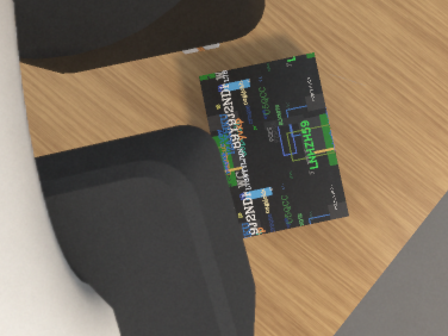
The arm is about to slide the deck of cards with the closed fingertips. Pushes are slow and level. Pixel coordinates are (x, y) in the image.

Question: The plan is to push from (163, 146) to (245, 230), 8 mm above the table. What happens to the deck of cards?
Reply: It slides, and turns counterclockwise by about 15° (seen from above).
